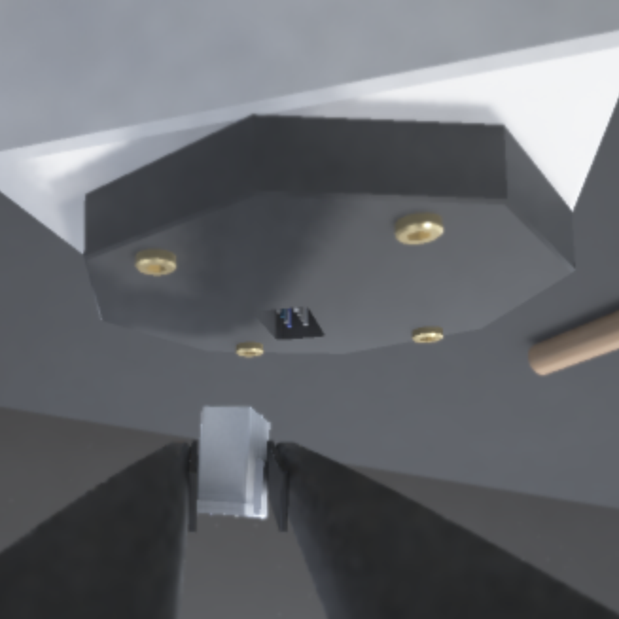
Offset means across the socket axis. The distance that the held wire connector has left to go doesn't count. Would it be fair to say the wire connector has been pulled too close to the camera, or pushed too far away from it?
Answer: pushed
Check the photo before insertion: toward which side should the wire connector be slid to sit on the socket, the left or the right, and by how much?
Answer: The right, 9 mm
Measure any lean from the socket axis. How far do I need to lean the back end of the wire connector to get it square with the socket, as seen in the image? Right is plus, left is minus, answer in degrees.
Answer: 4.3°
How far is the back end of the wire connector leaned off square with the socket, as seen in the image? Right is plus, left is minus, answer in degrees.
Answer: -4.3°
